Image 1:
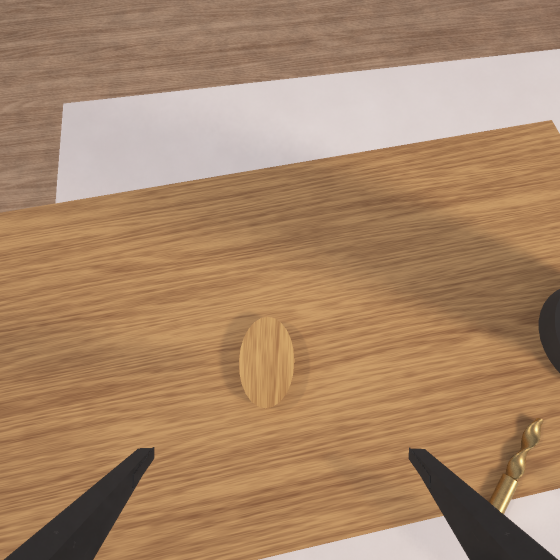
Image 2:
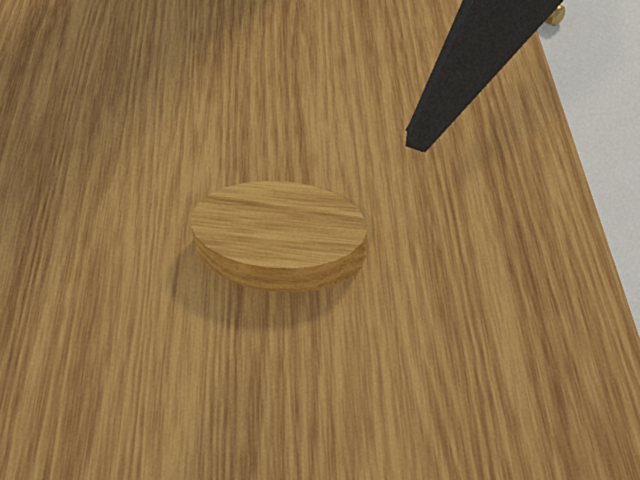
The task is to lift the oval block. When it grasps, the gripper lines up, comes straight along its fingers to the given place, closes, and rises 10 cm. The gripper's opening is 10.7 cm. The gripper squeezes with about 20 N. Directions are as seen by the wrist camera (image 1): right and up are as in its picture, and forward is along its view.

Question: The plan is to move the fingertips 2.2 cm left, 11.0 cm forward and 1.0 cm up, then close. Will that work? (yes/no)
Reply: yes

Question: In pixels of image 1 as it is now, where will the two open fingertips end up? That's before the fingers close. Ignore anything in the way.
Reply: [177, 365] and [322, 365]
